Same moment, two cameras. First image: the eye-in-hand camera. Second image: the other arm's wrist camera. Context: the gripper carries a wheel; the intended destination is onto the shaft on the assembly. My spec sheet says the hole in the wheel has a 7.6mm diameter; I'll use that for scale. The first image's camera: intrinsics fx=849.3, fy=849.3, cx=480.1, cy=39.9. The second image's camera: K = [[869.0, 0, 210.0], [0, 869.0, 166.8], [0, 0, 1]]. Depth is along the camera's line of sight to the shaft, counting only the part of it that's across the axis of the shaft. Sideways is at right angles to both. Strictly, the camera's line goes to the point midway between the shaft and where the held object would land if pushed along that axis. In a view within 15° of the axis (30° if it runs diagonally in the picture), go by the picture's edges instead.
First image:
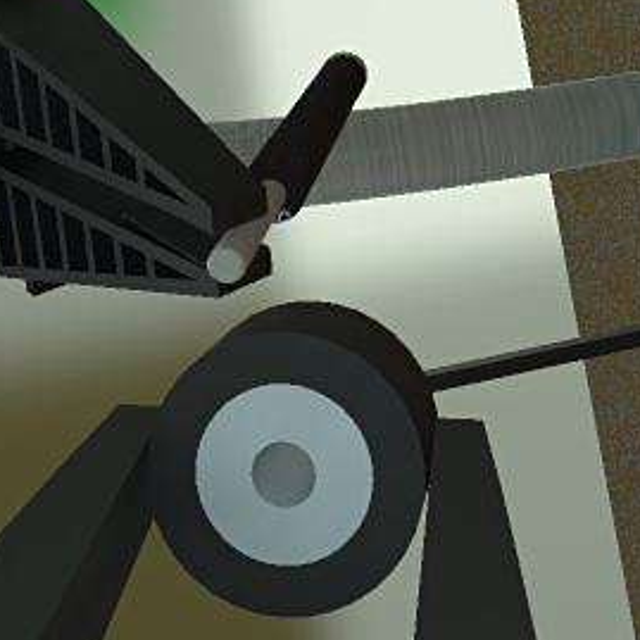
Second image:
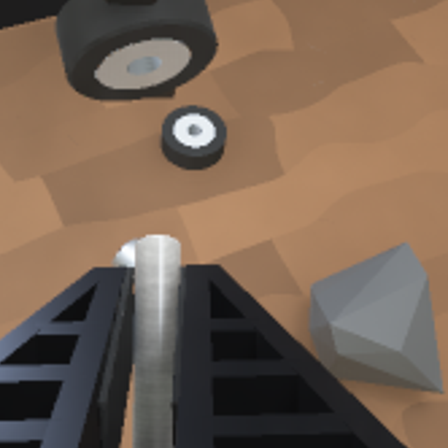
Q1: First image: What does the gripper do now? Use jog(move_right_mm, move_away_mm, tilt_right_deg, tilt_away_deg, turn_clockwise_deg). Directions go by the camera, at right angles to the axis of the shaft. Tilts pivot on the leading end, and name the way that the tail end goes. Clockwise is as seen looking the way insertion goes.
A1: jog(-22.4, 16.0, 9, 11, 0)
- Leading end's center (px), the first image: (314, 425)
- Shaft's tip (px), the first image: (225, 267)
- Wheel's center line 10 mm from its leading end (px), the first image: (290, 464)
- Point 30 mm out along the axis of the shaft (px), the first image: (164, 365)
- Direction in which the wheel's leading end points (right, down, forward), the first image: [0.08, 0.00, 1.00]
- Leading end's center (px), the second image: (144, 65)
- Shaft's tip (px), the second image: (157, 241)
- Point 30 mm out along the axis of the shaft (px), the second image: (158, 78)
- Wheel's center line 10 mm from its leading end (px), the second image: (133, 25)
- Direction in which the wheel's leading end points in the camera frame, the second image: [0.26, 0.90, -0.34]
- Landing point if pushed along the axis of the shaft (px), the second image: (141, 291)
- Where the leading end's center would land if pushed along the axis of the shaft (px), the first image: (369, 245)

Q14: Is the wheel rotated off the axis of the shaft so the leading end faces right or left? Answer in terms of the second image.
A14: Right

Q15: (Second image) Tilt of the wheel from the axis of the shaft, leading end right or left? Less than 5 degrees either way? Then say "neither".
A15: Right
